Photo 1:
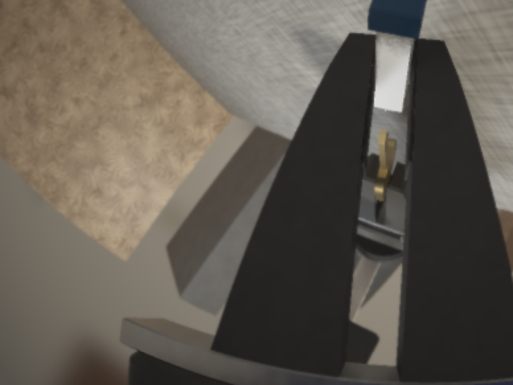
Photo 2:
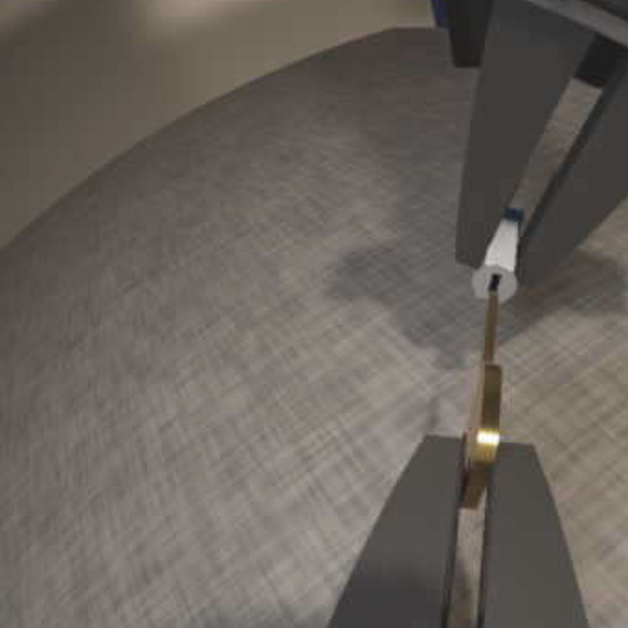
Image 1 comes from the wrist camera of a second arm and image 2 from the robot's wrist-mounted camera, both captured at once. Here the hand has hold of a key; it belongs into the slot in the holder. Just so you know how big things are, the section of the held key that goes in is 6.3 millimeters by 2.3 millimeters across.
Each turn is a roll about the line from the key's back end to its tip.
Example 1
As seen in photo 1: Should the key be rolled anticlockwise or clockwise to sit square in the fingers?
Clockwise
